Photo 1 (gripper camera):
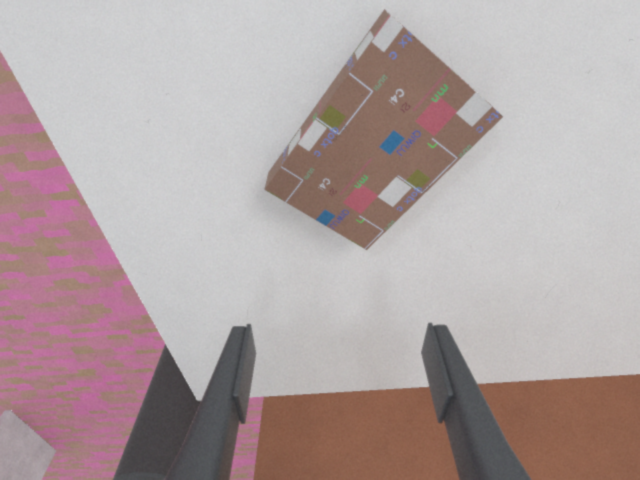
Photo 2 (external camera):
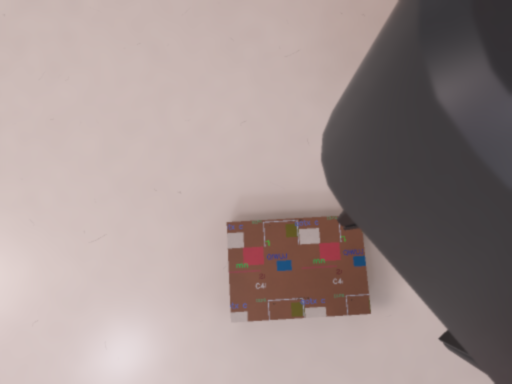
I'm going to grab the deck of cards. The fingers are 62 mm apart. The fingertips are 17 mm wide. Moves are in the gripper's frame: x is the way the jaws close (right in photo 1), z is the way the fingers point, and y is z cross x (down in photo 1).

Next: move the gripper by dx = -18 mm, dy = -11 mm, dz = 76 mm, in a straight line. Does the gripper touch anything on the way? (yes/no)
no
